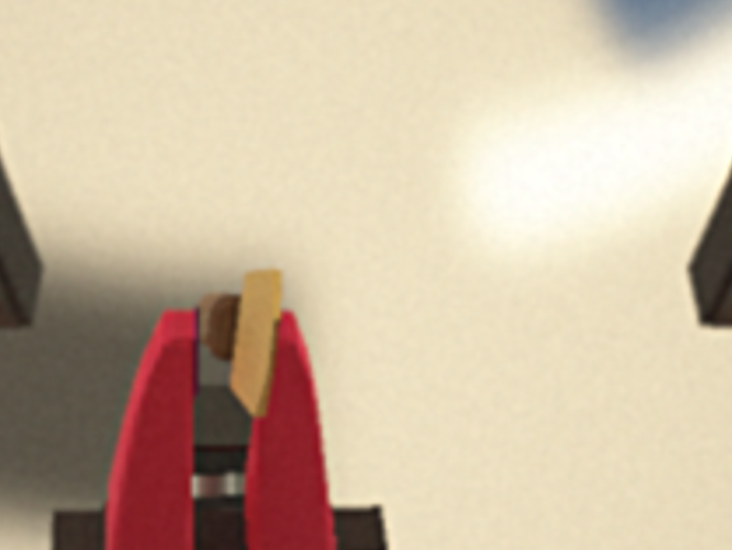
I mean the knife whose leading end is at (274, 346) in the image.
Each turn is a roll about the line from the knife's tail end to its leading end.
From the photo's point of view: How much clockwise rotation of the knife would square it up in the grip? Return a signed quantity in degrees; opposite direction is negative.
-7
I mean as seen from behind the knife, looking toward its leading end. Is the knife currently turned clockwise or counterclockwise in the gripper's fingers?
Counterclockwise
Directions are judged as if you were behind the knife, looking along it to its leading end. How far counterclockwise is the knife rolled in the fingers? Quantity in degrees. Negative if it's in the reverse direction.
7
